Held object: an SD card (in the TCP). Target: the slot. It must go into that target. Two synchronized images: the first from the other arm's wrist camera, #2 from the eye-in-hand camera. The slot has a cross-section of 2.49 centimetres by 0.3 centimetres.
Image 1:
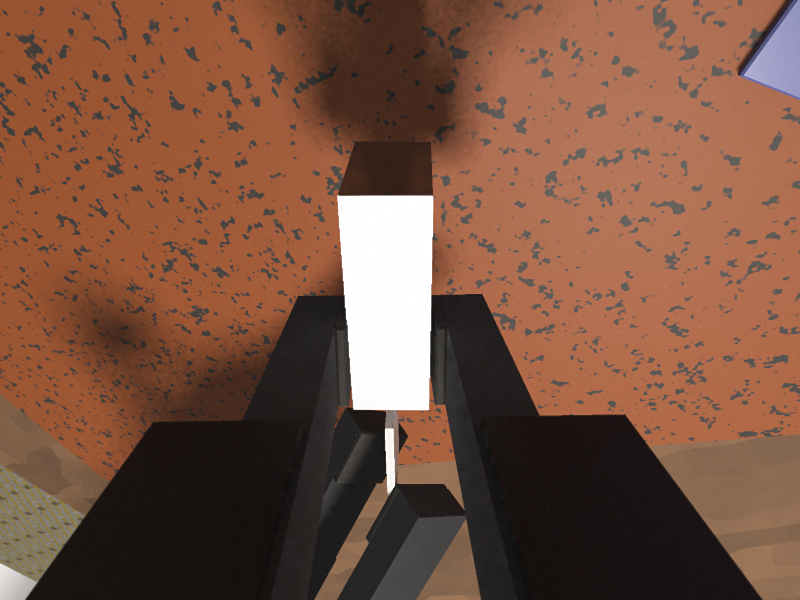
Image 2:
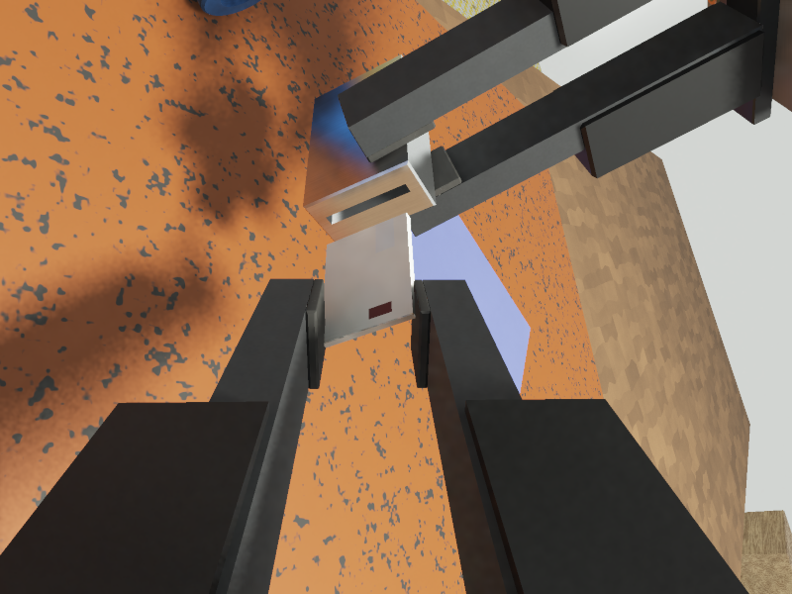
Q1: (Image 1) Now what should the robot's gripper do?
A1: It's lined up and straight, so push it straight in.

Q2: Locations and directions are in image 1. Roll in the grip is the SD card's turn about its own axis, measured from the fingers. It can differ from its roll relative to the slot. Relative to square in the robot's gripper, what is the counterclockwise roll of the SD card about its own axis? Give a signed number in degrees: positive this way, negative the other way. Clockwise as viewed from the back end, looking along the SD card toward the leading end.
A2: 30

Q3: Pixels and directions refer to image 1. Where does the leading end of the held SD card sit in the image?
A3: [391, 395]

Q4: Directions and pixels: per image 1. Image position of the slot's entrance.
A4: [389, 366]

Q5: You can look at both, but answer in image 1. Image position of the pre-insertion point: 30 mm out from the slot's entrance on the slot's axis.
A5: [392, 448]

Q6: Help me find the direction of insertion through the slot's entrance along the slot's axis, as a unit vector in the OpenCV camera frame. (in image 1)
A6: [-0.01, -0.84, -0.54]

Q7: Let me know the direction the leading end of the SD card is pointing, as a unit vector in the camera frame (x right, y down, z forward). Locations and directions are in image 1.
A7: [-0.01, -0.84, -0.54]

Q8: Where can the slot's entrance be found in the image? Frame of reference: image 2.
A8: [367, 204]

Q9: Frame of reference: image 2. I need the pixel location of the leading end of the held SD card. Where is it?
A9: [367, 230]

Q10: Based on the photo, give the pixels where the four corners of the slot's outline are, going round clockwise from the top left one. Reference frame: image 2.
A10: [325, 217], [405, 183], [410, 191], [331, 224]

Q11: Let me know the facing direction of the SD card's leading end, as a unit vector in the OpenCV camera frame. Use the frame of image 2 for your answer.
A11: [-0.04, -0.79, 0.61]

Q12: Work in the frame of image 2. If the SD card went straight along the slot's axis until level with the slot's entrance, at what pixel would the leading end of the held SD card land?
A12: [367, 205]

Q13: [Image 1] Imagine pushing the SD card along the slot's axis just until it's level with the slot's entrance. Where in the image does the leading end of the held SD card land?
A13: [390, 366]
